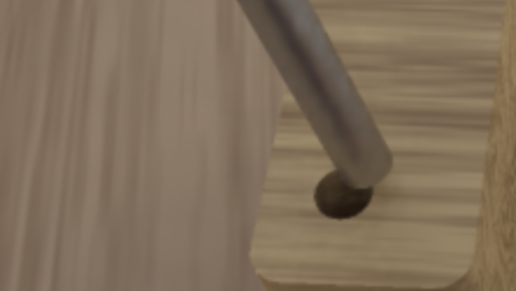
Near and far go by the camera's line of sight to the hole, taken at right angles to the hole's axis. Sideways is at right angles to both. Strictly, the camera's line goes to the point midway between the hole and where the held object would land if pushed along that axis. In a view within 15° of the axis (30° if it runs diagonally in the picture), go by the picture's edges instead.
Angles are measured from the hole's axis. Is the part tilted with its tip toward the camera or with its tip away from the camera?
It's tilted 11° with its tip toward the camera.
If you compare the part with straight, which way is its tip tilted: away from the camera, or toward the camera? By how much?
Toward the camera, 11 degrees
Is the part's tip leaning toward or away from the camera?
It's leaning toward the camera.
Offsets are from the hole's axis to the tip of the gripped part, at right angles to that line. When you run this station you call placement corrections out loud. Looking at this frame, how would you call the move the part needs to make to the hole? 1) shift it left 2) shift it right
1
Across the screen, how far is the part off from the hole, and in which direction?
3.6 mm to the right
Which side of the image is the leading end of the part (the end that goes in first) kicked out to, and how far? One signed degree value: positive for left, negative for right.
-7°
